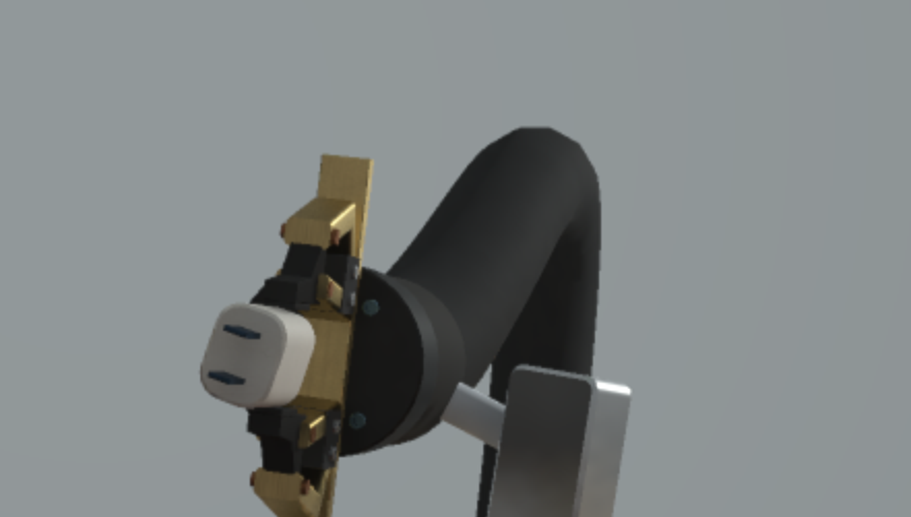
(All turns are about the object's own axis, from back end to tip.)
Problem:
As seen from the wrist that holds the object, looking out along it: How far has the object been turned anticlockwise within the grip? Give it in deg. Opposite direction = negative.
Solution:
12.4
